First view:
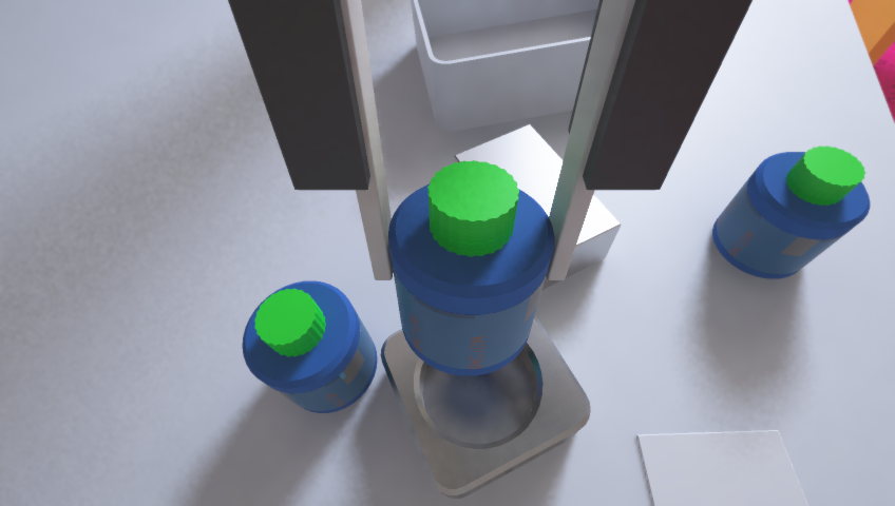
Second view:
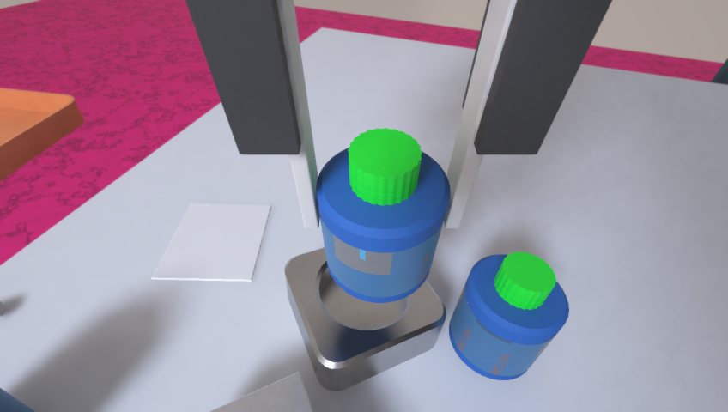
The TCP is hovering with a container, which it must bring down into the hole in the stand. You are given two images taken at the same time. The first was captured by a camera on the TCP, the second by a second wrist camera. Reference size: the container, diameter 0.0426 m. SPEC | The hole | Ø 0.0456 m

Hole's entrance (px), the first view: [477, 379]
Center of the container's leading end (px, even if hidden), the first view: [465, 318]
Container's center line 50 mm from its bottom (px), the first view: [472, 209]
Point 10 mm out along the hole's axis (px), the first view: [477, 371]
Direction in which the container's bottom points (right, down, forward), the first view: [0.00, 0.65, 0.76]
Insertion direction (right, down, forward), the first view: [0.06, 0.53, 0.85]
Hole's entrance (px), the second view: [365, 284]
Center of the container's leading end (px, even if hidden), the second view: [378, 256]
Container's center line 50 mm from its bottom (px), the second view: [383, 168]
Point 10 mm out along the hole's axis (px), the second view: [366, 271]
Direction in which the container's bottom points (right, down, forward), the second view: [0.00, 0.65, 0.76]
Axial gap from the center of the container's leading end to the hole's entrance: 34 mm
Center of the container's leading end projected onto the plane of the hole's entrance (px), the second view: [372, 303]
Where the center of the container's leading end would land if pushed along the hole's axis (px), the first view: [467, 352]
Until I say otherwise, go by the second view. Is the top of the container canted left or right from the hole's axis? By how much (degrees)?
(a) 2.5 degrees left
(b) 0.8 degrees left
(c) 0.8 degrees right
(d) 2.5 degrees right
a
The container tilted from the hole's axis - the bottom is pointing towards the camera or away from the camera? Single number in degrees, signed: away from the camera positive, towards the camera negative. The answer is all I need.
8.9
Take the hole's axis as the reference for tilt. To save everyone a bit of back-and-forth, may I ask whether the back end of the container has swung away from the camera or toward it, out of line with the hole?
Toward
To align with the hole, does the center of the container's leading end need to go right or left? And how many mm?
Left, 5 mm
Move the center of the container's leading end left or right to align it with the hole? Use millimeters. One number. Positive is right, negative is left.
-5
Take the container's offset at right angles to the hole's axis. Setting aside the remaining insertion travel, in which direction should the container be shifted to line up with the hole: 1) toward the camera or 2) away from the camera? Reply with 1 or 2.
2
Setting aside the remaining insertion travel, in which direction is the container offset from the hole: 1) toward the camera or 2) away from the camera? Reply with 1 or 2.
1
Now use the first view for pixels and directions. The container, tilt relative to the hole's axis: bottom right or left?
Left
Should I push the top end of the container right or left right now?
Left
